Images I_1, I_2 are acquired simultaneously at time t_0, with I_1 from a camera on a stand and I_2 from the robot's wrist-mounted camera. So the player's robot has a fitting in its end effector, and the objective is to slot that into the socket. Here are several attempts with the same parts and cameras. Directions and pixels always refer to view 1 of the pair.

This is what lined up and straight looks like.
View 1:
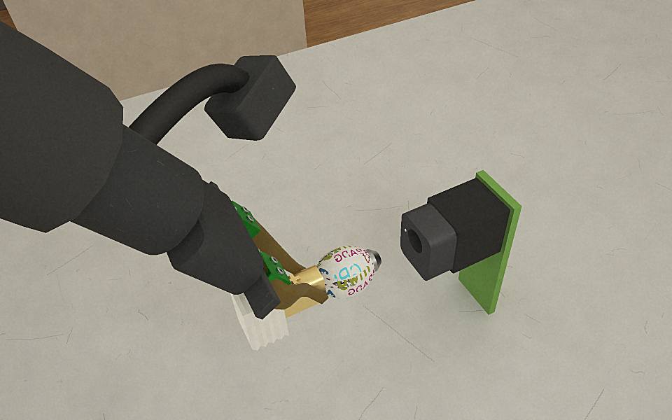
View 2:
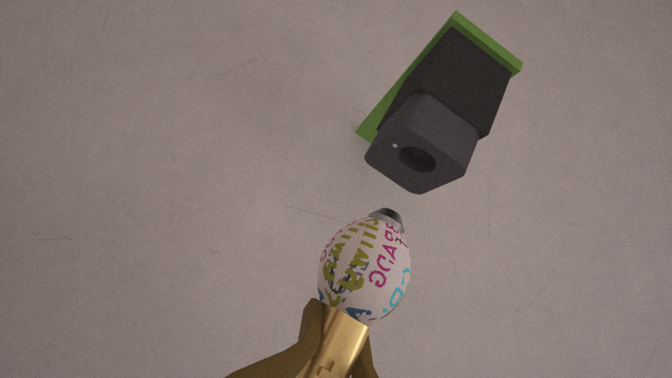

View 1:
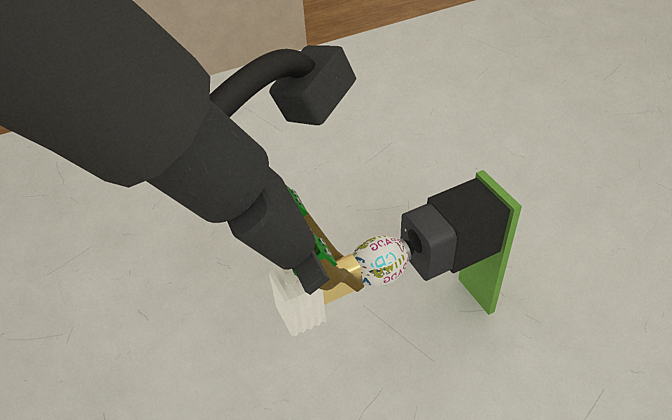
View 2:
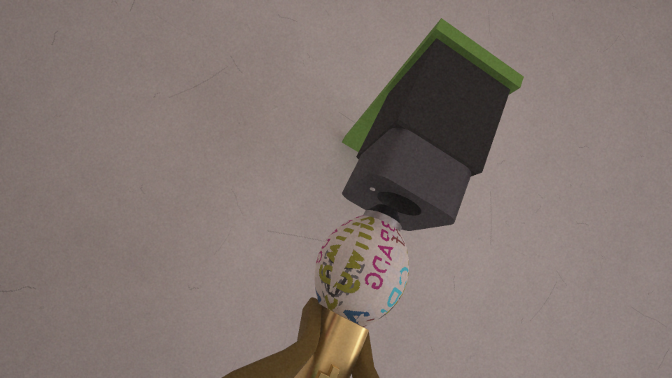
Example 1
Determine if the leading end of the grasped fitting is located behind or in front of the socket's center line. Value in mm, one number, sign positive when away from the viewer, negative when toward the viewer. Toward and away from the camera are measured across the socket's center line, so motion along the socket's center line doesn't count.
5.3

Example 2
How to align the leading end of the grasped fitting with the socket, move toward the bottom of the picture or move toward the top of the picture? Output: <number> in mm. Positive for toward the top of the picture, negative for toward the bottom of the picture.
2.4

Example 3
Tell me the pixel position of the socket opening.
(415, 241)

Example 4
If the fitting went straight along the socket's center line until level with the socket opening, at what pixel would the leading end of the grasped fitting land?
(413, 245)

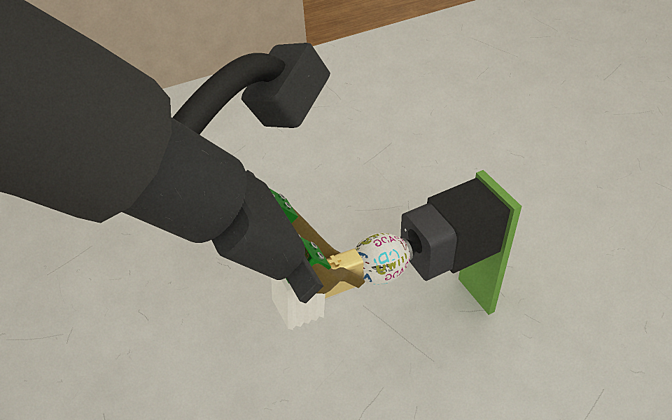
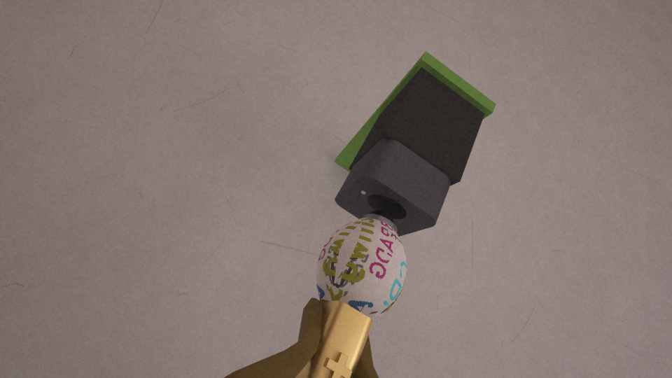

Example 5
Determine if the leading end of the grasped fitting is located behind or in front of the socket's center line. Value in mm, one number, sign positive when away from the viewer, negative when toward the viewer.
1.6

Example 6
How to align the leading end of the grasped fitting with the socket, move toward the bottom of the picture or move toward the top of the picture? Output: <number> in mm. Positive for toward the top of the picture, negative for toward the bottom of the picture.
2.8

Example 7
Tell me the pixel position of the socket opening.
(415, 241)

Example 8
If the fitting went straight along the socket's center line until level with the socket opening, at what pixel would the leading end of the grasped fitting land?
(415, 245)

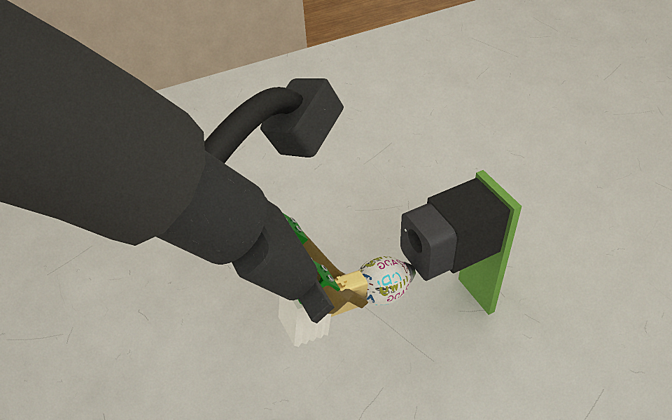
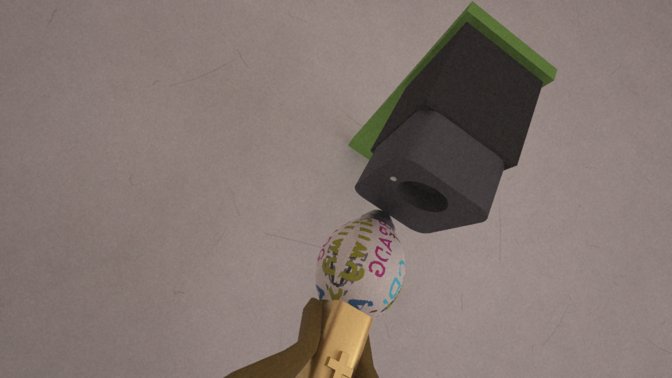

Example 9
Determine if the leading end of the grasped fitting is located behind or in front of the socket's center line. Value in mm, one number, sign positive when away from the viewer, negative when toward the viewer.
24.9

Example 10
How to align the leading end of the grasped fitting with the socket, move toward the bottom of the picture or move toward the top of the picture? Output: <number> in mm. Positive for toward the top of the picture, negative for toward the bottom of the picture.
17.1

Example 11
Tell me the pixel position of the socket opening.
(415, 241)

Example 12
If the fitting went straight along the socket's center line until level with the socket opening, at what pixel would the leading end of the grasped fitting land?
(413, 269)
